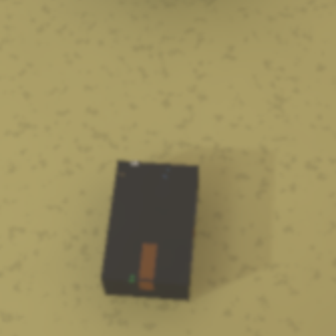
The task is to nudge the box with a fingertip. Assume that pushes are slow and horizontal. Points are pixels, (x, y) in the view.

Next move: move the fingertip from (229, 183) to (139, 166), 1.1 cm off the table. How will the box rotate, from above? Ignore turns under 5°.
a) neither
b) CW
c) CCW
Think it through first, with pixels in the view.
In the view, it goes mostly left.
The center of mass is at (152, 229).
The push's line passes above the center of mass.
Pushing left, above the center of mass, turns it counterclockwise.
Answer: c
